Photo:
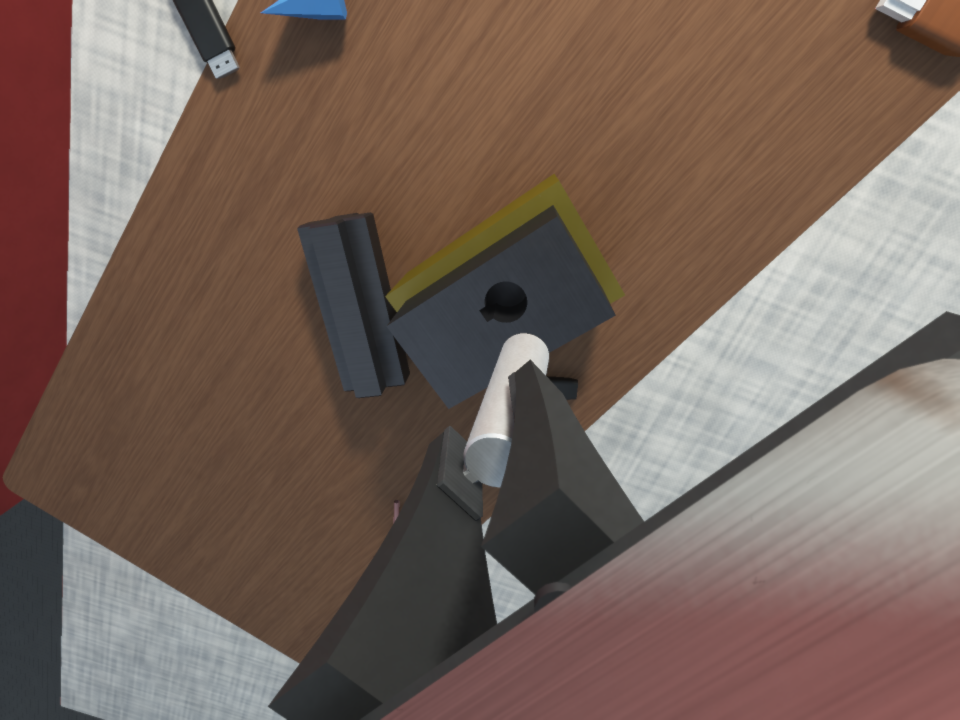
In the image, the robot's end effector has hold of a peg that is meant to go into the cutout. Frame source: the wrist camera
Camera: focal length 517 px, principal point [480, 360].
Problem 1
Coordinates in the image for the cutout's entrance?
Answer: [505, 302]
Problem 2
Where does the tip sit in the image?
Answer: [525, 354]
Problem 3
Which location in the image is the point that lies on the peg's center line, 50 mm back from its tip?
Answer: [501, 440]
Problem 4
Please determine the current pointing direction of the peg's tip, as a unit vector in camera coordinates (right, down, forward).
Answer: [0.20, -0.45, 0.87]
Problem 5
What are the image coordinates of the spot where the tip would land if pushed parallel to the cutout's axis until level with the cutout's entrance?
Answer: [526, 309]
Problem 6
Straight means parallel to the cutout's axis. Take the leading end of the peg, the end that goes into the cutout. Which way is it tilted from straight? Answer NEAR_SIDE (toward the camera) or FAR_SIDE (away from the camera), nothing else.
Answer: NEAR_SIDE
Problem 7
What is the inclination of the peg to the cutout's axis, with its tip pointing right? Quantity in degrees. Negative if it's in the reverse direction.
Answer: 6.1
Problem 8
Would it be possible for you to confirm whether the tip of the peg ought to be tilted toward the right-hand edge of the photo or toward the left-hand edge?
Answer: It ought to be tilted toward the left-hand edge.
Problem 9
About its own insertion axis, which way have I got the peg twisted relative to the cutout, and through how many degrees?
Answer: Counterclockwise, through 8.9 degrees.
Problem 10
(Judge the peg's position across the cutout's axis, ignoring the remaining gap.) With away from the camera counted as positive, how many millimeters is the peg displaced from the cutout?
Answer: 2.3 mm
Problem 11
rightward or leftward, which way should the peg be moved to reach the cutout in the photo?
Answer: leftward
